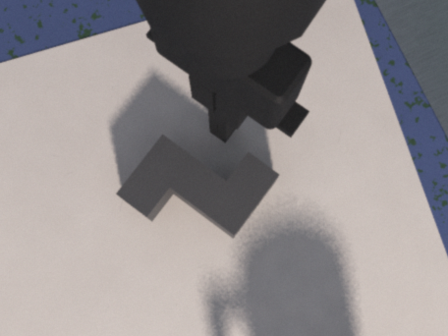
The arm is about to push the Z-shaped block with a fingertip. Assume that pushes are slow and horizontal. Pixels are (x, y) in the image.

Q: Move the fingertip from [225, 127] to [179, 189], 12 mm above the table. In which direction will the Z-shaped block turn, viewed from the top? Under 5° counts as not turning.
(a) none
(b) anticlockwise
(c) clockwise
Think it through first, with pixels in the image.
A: In the image, it goes mostly down.
The center of mass is at [198, 187].
The push's line passes left of the center of mass.
Pushing down, left of the center of mass, turns it counterclockwise.
Answer: b
